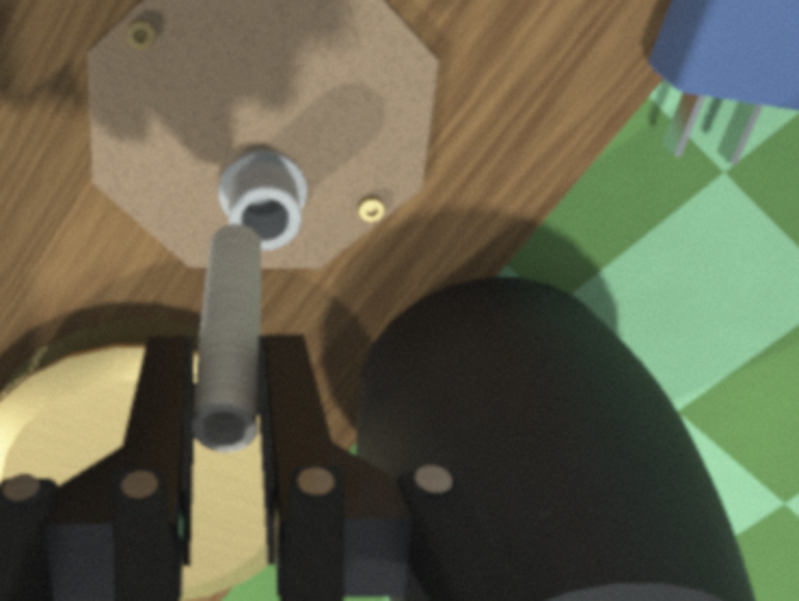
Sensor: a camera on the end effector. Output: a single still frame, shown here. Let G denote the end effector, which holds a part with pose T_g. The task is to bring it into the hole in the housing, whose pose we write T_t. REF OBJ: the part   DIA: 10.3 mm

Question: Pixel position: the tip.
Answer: (235, 246)

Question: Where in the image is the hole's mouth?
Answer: (265, 219)

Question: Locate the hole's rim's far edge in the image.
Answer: (266, 240)

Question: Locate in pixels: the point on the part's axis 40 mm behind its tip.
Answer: (226, 384)

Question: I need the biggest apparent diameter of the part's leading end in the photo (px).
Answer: 52 px

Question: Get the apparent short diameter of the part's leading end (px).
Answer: 43 px

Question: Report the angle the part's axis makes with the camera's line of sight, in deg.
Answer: 34°

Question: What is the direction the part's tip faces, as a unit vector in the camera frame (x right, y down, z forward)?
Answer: [0.04, -0.47, 0.88]

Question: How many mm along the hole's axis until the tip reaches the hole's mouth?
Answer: 15.8 mm

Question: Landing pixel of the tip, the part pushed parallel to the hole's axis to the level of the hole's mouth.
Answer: (234, 206)

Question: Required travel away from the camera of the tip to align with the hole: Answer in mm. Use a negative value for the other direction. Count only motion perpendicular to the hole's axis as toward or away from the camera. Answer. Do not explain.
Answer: 3.6

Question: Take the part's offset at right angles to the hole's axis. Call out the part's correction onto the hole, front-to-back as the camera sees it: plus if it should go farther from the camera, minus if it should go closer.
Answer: +3.6 mm

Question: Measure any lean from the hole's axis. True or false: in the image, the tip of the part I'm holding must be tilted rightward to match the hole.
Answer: False

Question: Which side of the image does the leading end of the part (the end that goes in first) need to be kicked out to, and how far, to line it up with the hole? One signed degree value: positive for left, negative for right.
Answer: 3°

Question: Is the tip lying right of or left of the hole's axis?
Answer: left

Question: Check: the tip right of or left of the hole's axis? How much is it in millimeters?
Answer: left, 6.4 mm

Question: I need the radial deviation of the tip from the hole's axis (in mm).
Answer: 7.4 mm
